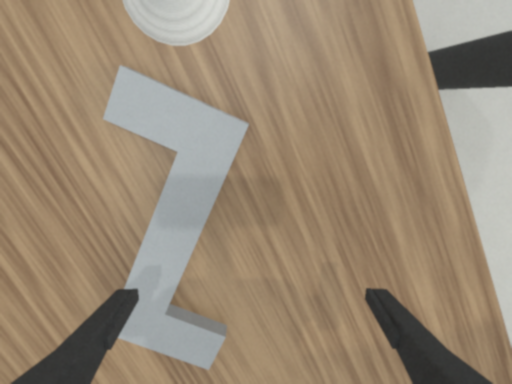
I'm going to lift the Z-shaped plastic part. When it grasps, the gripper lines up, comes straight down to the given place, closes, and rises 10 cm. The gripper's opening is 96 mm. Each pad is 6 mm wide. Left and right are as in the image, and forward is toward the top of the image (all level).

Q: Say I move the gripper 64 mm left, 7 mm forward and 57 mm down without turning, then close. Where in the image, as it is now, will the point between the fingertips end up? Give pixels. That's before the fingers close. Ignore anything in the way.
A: [142, 227]

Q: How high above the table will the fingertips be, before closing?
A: 7 mm

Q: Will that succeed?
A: Yes

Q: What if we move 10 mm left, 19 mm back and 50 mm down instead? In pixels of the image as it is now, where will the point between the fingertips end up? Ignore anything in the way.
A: [236, 272]

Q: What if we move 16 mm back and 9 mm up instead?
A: [252, 339]
